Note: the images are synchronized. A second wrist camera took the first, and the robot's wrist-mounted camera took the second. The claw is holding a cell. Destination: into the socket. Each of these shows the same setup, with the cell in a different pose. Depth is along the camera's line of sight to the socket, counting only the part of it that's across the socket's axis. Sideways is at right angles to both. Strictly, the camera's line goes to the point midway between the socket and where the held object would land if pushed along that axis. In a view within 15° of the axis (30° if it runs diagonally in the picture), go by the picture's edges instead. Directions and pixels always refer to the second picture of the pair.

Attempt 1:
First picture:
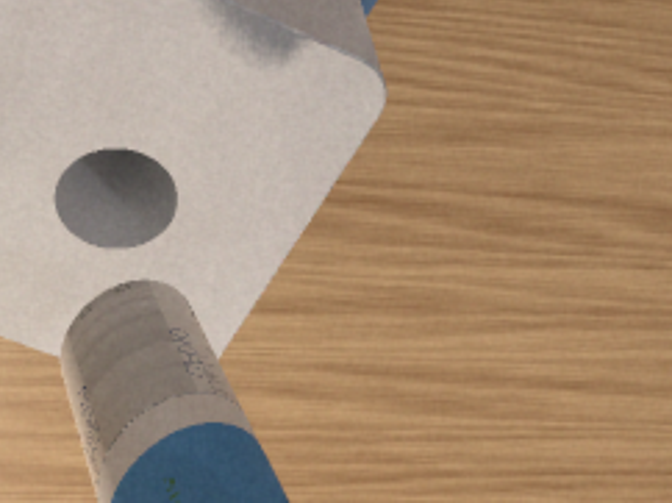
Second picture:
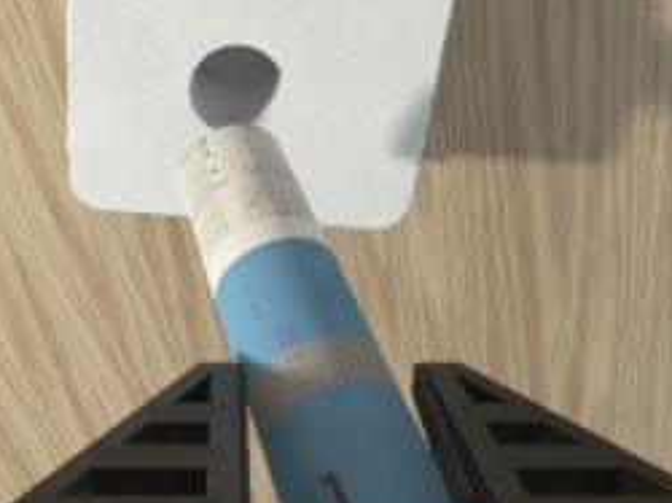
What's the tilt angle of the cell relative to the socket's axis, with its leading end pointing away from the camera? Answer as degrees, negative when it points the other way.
-15

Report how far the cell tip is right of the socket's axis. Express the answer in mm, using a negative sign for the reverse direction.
-1

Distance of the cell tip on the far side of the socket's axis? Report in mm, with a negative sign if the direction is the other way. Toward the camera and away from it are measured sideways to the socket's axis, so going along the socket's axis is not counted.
4

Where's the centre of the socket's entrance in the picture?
[237, 91]

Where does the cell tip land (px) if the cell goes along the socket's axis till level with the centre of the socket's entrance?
[230, 111]

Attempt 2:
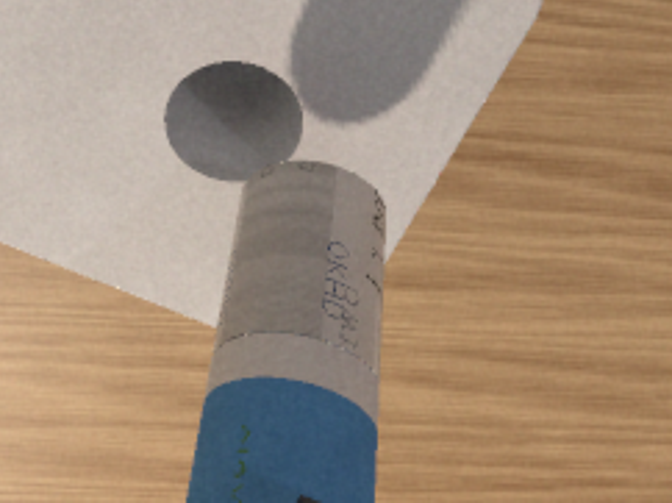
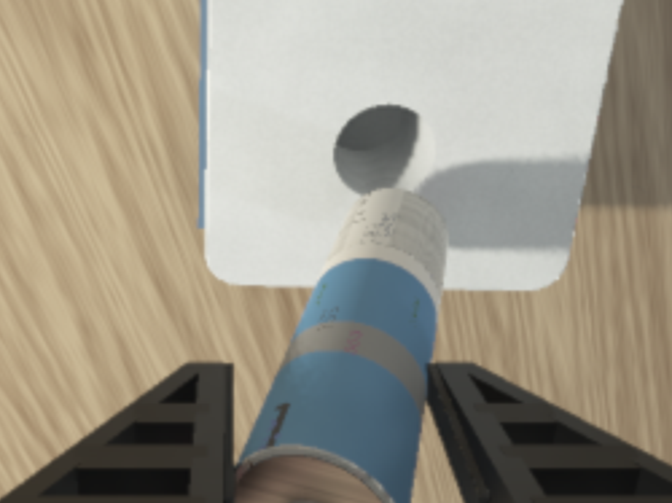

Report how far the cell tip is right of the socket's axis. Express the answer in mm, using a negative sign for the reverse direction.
-5

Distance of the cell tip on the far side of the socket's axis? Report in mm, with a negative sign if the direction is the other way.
10

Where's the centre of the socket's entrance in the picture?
[384, 152]

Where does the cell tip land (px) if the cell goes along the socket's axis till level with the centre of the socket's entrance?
[383, 207]
